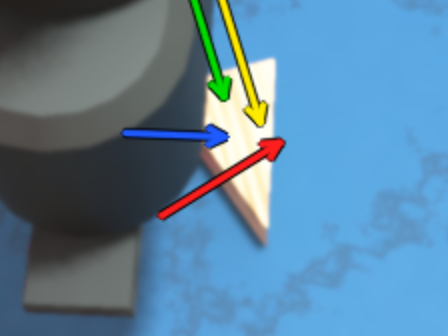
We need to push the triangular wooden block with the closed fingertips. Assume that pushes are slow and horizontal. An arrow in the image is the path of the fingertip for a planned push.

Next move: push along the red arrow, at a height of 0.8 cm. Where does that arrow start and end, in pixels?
From (161, 215) to (280, 142)

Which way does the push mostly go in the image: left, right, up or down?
right

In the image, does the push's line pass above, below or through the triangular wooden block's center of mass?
Below it

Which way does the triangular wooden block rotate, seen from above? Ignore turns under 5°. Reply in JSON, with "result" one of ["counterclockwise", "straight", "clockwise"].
{"result": "counterclockwise"}
